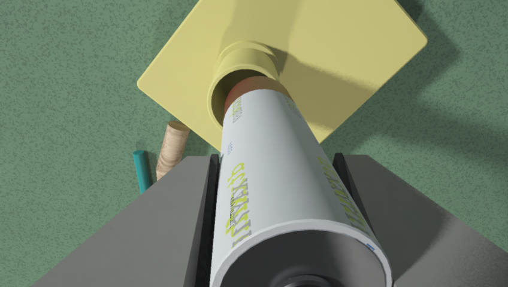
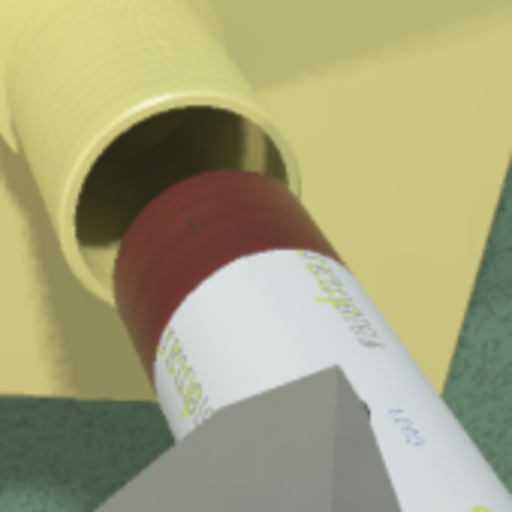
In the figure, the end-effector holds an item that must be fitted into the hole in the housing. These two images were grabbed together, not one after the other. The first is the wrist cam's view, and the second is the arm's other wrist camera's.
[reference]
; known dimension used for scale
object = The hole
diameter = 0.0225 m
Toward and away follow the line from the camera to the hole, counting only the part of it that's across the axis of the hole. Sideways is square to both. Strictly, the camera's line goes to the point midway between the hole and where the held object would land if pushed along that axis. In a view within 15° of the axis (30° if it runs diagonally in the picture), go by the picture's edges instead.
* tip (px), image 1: (258, 109)
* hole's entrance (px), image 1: (245, 103)
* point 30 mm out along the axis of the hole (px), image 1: (244, 141)
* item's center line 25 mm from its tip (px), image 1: (266, 141)
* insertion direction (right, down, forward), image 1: [-0.01, -0.41, 0.91]
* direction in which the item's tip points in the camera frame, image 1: [-0.06, -0.40, 0.92]
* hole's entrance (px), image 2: (184, 207)
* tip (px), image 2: (214, 262)
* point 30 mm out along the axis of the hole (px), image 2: (271, 365)
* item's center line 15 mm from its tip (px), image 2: (262, 345)
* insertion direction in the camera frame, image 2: [-0.35, -0.25, 0.90]
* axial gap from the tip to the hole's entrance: 5 mm
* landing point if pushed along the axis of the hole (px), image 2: (200, 237)
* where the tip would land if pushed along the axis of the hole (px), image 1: (258, 104)

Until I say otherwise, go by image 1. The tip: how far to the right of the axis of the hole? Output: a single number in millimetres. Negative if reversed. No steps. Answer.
4

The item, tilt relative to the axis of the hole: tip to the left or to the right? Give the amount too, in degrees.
3° left

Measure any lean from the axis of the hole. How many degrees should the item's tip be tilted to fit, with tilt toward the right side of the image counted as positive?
3°

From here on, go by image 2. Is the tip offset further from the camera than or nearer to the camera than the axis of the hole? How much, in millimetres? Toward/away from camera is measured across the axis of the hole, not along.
4 mm further

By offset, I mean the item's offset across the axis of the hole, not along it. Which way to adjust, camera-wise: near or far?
Near.
